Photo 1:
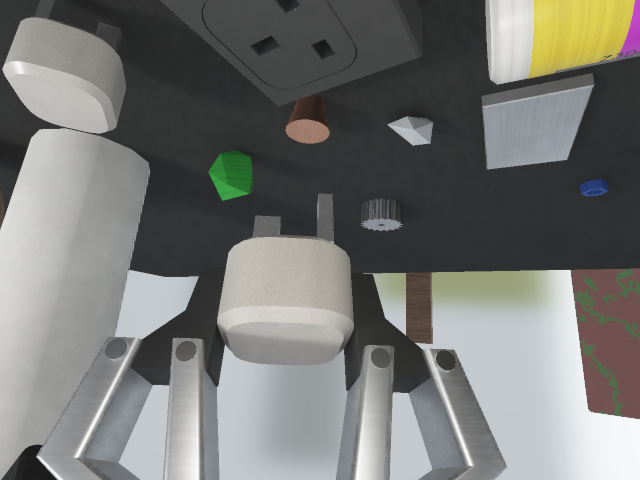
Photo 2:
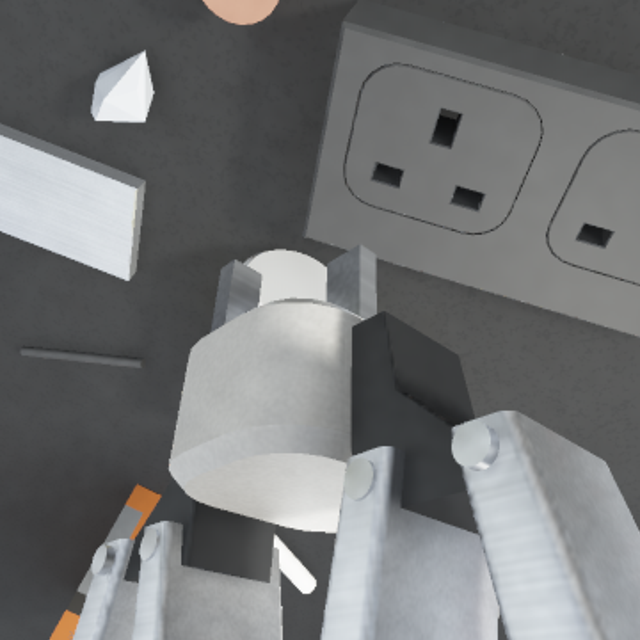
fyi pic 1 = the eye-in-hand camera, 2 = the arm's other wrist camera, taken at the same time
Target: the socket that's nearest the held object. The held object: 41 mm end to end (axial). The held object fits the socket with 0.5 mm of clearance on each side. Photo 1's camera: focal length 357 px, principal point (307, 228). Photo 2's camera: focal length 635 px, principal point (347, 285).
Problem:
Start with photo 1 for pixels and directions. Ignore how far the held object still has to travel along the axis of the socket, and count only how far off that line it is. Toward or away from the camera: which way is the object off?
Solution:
Away from the camera
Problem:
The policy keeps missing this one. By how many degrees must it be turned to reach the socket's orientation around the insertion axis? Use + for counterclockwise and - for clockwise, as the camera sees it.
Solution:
36°
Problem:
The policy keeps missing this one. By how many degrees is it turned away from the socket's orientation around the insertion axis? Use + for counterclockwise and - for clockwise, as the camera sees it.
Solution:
-36°
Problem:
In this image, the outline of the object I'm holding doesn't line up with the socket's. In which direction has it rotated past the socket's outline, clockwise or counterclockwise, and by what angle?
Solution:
Clockwise, 36°.
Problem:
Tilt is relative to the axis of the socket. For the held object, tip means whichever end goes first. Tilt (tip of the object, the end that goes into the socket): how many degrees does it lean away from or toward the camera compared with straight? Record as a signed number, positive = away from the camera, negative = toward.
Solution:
20°
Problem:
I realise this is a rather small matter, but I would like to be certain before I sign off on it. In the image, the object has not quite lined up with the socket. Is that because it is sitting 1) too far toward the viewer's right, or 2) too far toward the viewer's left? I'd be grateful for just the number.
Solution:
1
